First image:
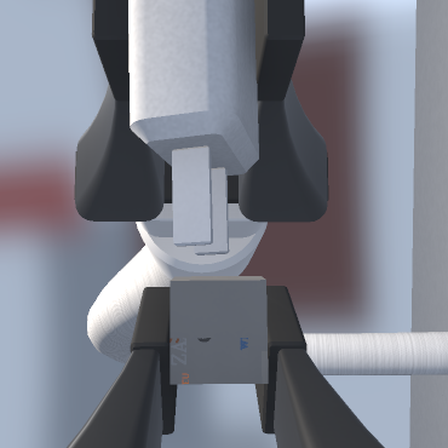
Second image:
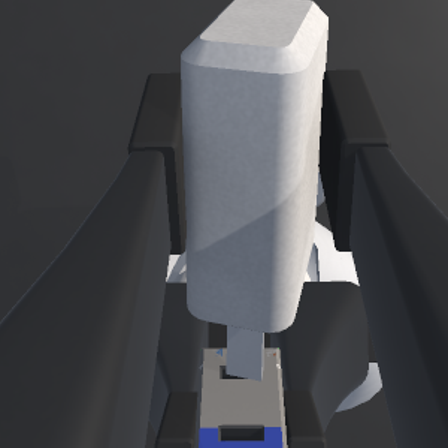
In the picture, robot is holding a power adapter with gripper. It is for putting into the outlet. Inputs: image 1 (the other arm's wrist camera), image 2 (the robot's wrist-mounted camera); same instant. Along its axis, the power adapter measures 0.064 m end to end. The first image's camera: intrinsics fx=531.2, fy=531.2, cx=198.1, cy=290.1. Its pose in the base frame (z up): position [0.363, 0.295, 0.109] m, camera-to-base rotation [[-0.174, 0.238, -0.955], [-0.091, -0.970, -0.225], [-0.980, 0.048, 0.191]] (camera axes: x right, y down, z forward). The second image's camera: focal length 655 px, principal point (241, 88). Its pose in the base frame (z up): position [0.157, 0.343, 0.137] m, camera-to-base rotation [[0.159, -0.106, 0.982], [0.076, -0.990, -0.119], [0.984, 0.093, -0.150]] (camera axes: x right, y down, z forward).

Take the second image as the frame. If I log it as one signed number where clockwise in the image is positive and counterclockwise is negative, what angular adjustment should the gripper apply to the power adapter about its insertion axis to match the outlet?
-15°

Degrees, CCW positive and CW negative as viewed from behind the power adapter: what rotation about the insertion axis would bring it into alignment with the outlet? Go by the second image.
15°

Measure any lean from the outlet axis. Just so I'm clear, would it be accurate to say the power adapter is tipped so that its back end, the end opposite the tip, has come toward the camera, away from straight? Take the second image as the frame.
No

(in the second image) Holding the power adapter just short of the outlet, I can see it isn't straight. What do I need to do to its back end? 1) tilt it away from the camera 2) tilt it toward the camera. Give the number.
2

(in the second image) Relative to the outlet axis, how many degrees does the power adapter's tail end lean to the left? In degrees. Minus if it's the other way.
-1

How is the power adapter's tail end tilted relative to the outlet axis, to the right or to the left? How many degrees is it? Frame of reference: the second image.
Right, 1°

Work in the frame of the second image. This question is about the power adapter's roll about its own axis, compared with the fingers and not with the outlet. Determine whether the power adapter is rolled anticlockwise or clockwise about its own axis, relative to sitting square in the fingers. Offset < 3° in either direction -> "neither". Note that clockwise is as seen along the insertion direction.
Clockwise

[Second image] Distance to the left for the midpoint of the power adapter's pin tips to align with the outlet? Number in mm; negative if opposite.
2

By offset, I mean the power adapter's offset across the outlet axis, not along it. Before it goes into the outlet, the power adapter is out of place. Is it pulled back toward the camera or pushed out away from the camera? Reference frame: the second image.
Pushed out
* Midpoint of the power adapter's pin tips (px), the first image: (203, 250)
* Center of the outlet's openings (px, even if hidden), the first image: (215, 283)
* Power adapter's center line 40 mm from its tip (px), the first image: (198, 28)
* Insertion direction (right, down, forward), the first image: [0.01, 1.00, -0.09]
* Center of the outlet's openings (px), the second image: (240, 401)
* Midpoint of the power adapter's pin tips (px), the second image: (252, 349)
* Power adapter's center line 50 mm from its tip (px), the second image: (259, 105)
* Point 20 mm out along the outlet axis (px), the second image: (240, 316)
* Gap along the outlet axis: 5 mm
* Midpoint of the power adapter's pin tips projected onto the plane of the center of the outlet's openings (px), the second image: (252, 369)
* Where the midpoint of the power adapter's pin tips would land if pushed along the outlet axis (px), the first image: (203, 279)

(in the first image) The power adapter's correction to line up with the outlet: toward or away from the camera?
Away

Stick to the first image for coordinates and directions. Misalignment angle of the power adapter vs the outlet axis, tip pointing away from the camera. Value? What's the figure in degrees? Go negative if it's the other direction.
2
